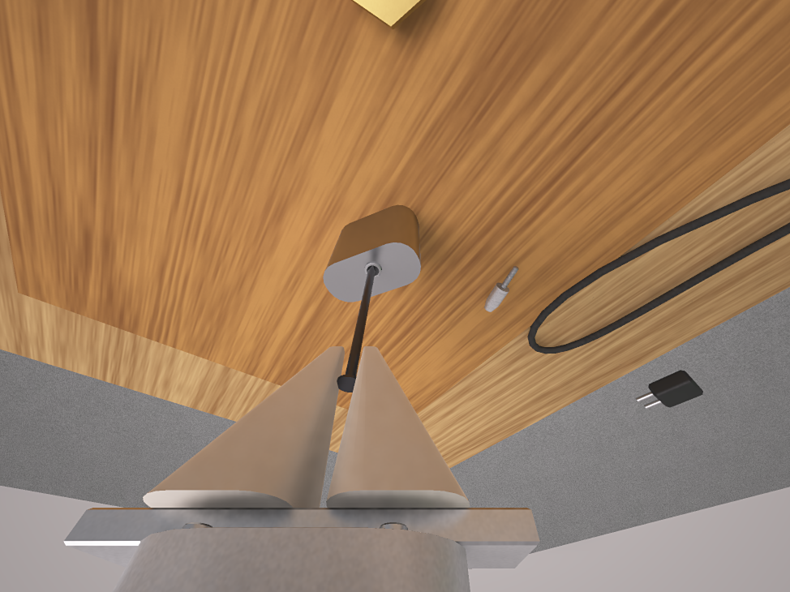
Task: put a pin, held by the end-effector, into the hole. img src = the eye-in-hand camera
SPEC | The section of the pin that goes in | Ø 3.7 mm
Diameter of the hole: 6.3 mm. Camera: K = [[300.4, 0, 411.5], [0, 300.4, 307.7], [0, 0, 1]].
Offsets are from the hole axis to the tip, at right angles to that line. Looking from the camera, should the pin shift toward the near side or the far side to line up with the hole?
Far side

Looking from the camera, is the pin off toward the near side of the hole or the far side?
Near side

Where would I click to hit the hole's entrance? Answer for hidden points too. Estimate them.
[372, 270]

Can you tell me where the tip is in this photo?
[372, 266]

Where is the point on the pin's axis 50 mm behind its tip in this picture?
[358, 335]

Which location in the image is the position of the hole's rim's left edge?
[366, 269]

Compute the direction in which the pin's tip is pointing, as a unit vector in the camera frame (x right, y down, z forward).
[0.00, -0.63, 0.78]

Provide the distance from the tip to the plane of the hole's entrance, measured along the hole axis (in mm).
0.2 mm

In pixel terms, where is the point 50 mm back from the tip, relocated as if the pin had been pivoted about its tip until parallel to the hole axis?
[359, 336]

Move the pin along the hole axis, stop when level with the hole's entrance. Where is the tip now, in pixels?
[372, 266]
